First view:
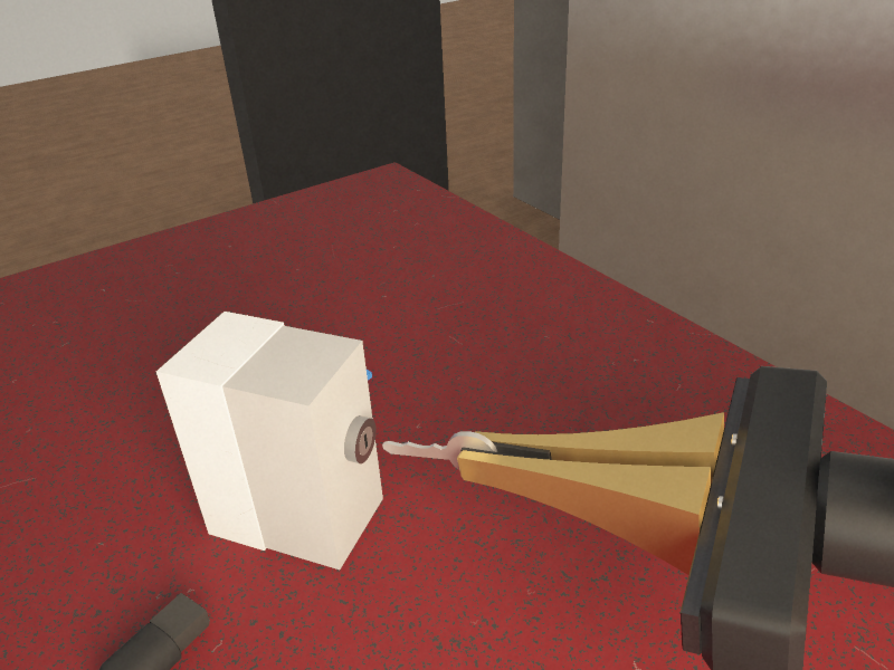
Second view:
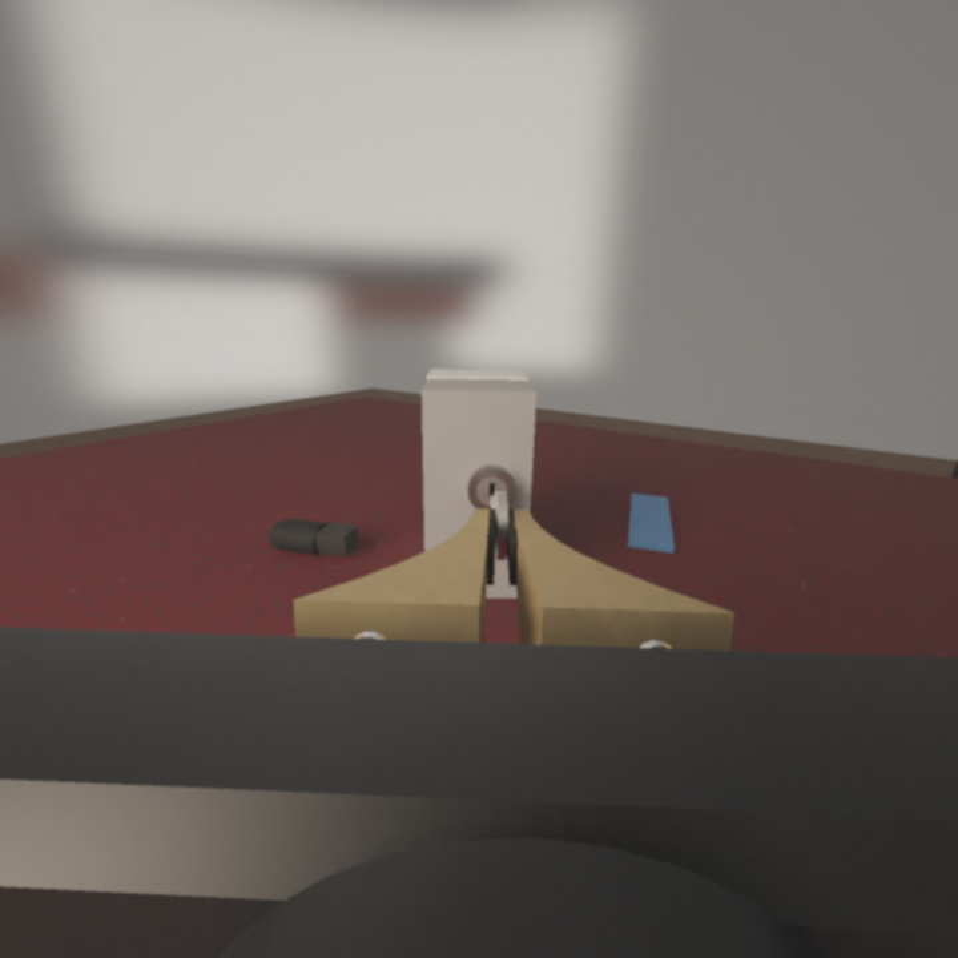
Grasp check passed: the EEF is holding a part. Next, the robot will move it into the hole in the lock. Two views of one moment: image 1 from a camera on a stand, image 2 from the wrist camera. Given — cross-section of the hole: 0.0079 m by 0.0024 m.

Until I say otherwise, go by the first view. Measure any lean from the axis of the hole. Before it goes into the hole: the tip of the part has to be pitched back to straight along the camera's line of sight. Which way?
Toward the lens
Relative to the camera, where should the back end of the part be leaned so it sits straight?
Away from the camera
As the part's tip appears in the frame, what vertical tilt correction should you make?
Tip tilted up
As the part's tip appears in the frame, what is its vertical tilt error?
Tip tilted down
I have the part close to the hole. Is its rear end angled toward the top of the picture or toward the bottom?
Top
